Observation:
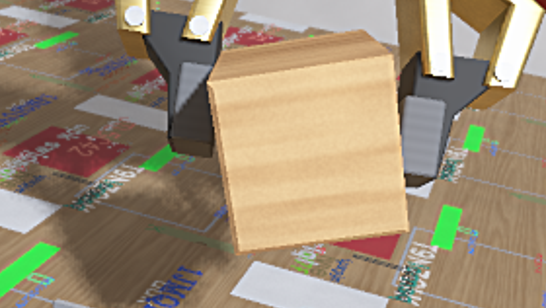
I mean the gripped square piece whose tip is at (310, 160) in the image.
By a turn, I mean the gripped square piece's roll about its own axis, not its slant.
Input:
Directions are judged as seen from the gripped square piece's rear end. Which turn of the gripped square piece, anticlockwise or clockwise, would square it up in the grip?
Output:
anticlockwise
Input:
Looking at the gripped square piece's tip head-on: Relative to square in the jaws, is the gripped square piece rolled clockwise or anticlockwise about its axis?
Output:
anticlockwise
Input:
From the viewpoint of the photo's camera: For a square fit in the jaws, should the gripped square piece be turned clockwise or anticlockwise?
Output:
clockwise
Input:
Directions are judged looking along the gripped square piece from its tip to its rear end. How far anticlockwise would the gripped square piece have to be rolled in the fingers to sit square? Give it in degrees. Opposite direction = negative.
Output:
-17
